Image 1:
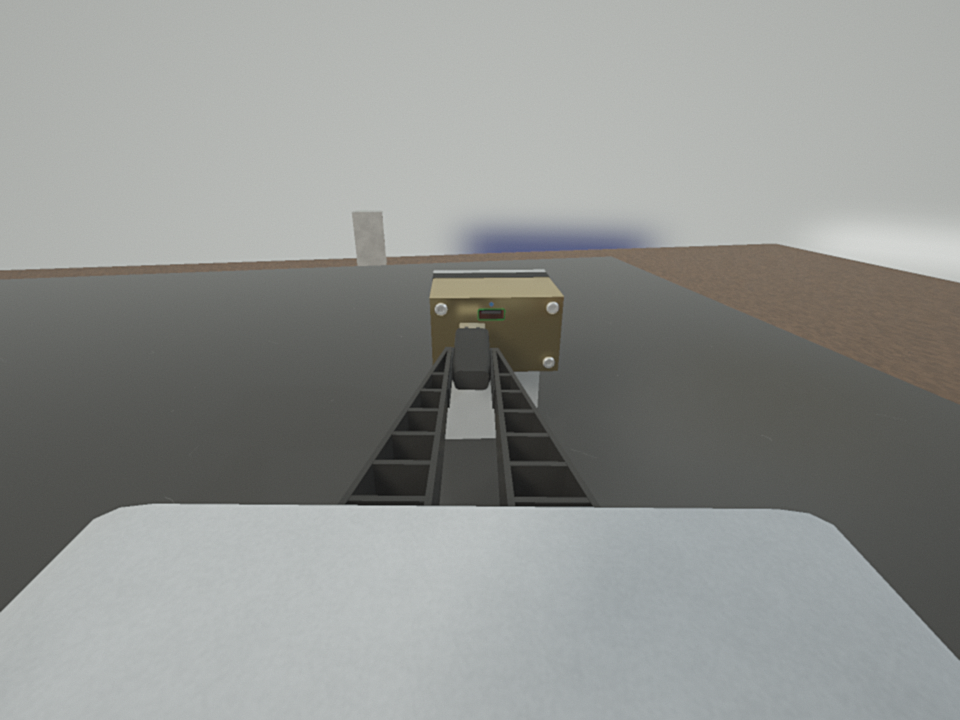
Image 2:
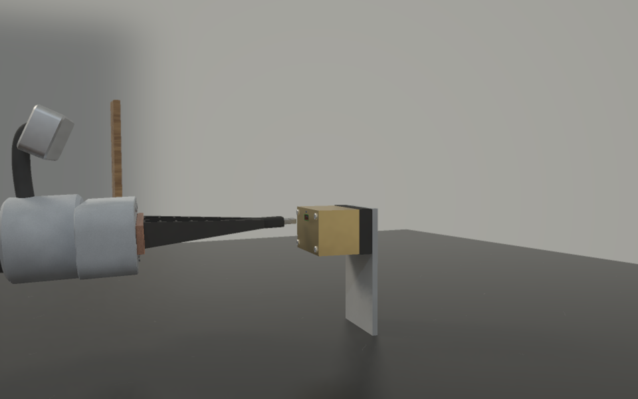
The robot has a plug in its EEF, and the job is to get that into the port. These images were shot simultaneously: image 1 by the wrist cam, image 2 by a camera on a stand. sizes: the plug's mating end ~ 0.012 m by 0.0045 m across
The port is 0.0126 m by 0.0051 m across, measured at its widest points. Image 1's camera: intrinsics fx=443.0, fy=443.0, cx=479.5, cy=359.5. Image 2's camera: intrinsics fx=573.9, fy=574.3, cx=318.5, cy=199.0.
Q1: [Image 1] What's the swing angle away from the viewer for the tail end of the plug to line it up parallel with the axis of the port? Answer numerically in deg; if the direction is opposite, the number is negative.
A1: -2.0
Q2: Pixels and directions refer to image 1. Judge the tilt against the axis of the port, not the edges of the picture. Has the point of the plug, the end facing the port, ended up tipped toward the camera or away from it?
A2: Toward the camera
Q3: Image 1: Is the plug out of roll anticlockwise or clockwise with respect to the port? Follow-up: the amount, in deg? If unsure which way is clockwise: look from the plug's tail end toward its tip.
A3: 1.1° clockwise
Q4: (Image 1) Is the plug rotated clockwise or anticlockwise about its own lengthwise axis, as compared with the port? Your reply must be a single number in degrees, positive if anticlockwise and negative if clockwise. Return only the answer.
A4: -1.1
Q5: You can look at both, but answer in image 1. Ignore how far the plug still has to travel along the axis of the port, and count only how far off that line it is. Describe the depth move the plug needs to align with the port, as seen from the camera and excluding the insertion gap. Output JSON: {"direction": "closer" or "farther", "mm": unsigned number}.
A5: {"direction": "closer", "mm": 2}
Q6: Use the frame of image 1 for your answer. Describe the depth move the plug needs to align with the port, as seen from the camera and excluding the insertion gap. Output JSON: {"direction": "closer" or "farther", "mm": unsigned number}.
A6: {"direction": "closer", "mm": 2}
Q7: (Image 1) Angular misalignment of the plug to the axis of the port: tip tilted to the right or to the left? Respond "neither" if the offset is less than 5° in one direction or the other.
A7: neither
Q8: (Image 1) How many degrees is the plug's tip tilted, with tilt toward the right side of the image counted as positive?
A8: 2.6°
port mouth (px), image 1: [491, 314]
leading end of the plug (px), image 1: [472, 327]
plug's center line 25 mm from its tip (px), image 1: [471, 349]
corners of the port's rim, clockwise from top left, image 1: [478, 309], [504, 309], [503, 319], [478, 319]
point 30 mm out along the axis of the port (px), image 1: [496, 336]
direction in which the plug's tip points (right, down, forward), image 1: [-0.01, -0.45, 0.89]
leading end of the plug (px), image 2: [294, 220]
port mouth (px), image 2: [306, 217]
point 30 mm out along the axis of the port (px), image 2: [275, 218]
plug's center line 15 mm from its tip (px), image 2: [279, 221]
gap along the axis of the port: 0.009 m
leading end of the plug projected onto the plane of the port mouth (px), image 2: [303, 220]
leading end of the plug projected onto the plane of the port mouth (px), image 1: [471, 321]
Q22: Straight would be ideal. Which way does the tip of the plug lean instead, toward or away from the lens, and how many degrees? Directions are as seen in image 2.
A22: Toward the lens, 2.4°
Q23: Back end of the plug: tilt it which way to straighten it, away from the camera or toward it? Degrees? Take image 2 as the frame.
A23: Toward the camera, 2.4°
